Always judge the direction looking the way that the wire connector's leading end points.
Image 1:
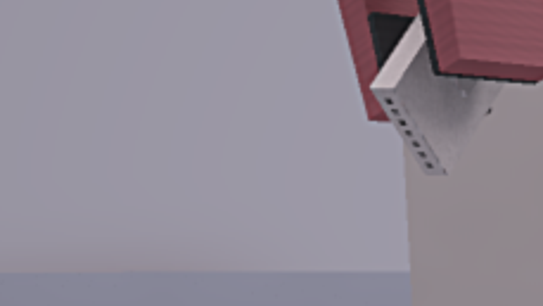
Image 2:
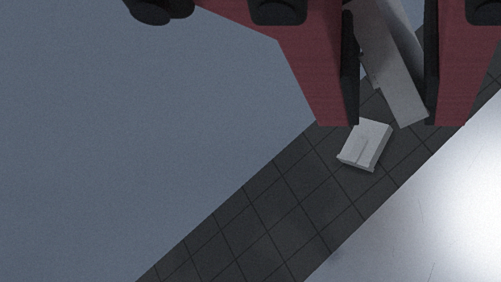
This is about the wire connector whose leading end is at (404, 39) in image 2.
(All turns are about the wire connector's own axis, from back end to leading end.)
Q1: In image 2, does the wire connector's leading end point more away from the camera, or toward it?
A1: Away
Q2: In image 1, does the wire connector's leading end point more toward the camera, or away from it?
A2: Toward
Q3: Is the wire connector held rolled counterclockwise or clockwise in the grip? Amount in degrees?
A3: Counterclockwise, 26.0°
